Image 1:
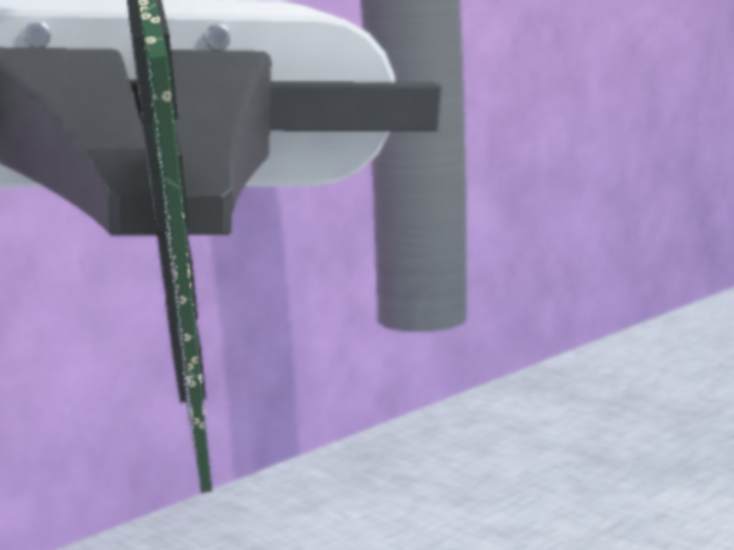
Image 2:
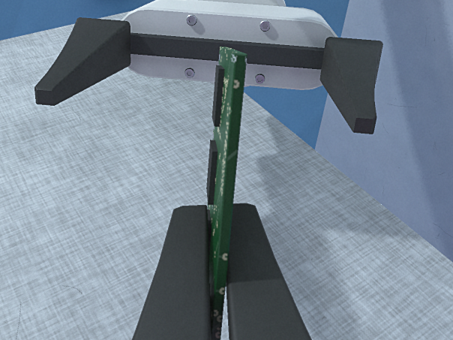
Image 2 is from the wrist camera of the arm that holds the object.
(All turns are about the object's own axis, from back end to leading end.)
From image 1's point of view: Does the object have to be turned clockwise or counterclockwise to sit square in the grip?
clockwise

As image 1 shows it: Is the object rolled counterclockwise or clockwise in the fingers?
counterclockwise

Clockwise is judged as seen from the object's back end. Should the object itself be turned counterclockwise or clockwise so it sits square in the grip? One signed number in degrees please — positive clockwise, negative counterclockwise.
-6.9

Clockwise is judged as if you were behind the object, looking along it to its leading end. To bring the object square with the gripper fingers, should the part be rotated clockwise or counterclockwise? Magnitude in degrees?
6.9° counterclockwise
